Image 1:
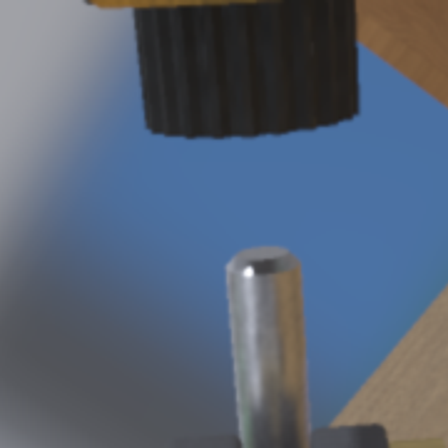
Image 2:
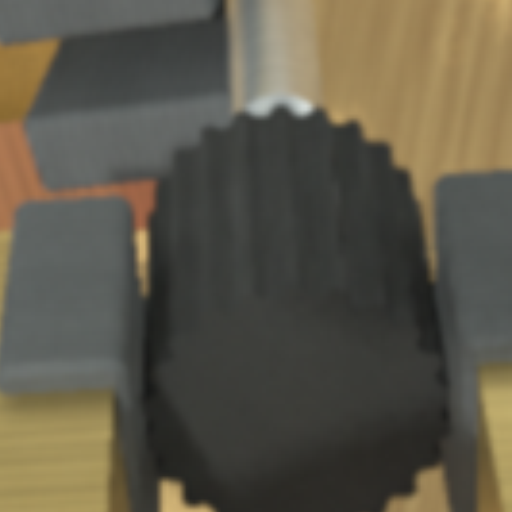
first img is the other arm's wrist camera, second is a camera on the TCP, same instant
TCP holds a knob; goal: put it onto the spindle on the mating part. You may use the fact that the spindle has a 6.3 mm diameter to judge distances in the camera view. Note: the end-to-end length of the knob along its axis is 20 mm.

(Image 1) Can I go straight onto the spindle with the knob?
Yes. It's lined up and straight, so guide it straight on.
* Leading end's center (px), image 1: (252, 119)
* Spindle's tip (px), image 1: (262, 253)
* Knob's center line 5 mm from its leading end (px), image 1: (248, 52)
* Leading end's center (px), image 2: (284, 227)
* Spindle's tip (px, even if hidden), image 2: (279, 144)
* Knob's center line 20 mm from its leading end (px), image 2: (297, 417)
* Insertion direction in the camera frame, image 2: [-0.04, -0.60, 0.80]
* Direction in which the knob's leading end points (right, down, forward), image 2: [-0.04, -0.60, 0.80]
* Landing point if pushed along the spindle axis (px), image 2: (279, 144)
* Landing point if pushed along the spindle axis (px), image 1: (262, 253)
